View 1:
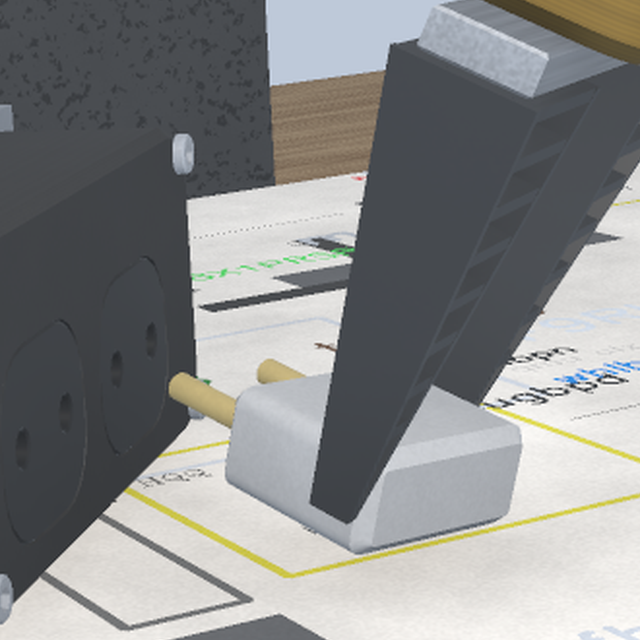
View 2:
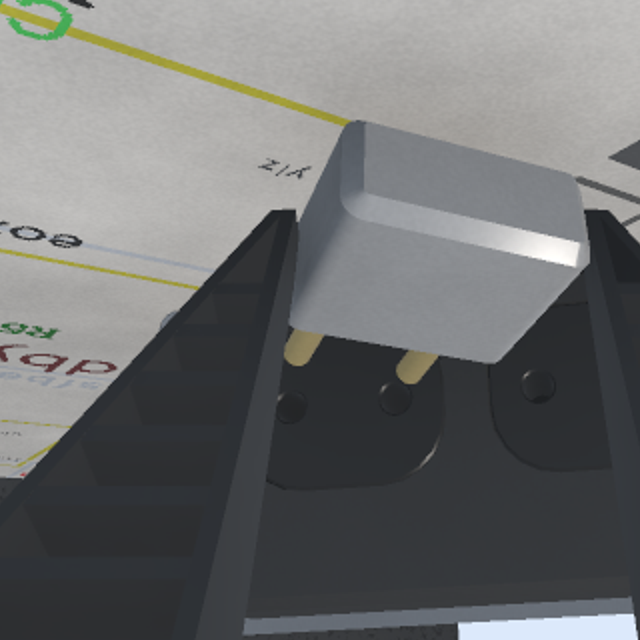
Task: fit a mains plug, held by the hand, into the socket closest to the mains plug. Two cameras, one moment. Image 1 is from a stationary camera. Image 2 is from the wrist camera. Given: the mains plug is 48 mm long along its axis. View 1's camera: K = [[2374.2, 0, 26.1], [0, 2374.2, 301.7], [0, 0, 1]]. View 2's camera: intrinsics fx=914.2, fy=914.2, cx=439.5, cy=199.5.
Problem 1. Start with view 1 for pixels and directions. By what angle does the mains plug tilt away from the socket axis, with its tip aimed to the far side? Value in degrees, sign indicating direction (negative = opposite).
28.8
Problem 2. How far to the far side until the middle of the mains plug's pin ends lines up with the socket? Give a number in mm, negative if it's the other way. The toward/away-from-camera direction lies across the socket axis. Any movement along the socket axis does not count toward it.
4.9
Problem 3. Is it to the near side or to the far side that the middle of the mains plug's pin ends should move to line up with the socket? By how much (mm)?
Far side, 4.9 mm
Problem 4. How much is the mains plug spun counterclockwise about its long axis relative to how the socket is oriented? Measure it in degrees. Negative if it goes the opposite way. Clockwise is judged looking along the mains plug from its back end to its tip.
-2.1
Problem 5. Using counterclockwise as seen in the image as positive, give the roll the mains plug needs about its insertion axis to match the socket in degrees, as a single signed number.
2.1
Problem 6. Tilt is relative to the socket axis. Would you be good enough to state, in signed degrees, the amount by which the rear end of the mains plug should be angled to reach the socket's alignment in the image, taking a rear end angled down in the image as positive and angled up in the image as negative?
-19.5°
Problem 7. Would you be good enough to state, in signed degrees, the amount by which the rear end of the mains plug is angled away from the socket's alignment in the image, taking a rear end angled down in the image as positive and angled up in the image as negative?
+19.5°
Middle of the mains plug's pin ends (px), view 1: [221, 377]
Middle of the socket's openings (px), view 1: [134, 354]
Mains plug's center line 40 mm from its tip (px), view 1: [406, 472]
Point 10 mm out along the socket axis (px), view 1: [194, 355]
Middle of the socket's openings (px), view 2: [342, 402]
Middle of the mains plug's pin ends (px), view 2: [352, 364]
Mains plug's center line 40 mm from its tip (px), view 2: [450, 221]
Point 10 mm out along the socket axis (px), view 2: [328, 388]
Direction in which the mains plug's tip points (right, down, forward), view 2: [-0.39, 0.60, 0.70]
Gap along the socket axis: 16.0 mm
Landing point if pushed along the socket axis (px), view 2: [373, 388]
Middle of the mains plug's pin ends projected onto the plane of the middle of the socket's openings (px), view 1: [125, 375]
